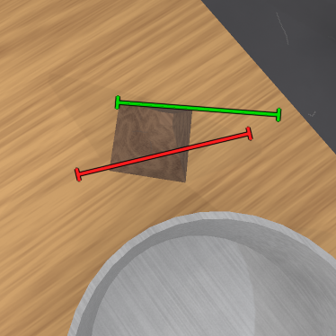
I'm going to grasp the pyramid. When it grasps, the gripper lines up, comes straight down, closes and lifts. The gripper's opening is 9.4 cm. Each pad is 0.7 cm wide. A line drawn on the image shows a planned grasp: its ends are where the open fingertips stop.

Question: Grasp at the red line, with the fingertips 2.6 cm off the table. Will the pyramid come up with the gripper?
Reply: No.
